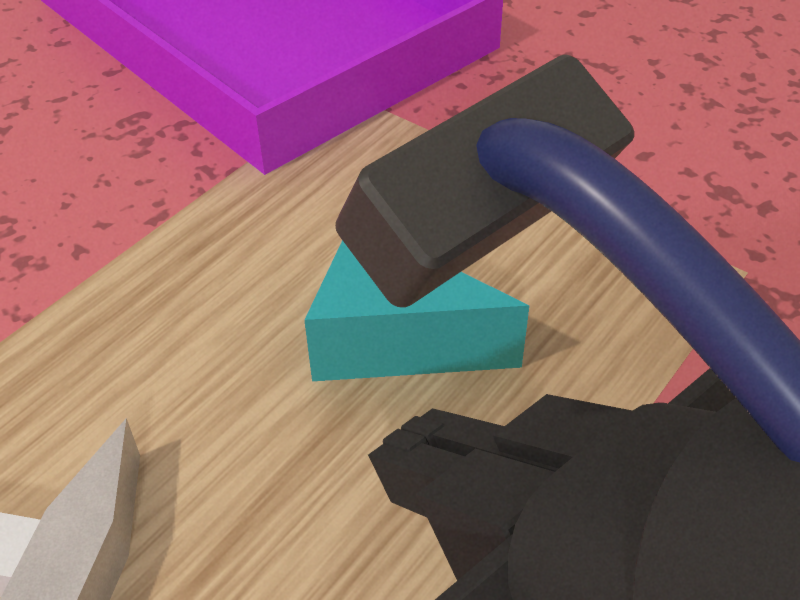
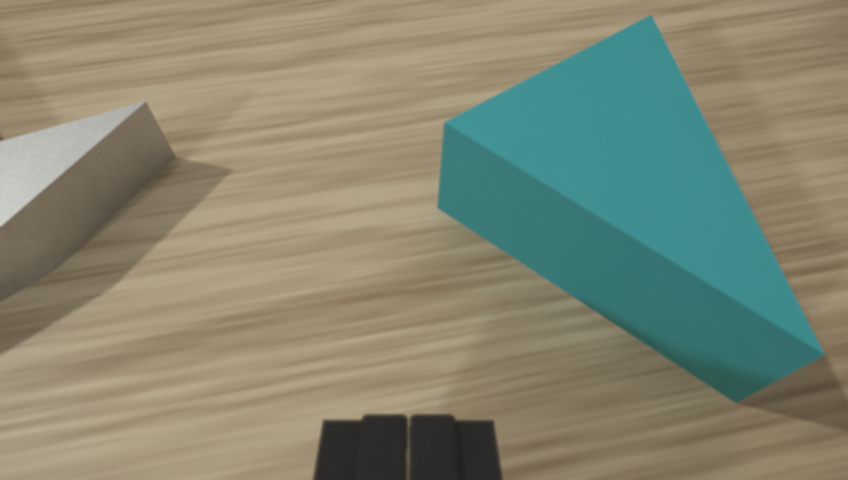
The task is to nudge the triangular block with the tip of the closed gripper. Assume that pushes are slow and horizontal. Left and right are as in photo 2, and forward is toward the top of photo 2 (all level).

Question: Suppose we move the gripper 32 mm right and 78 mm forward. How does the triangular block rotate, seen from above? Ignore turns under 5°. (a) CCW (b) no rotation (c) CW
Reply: c

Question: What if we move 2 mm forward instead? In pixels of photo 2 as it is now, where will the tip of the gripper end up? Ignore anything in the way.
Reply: (408, 447)

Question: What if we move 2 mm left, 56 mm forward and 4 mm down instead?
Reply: (402, 175)
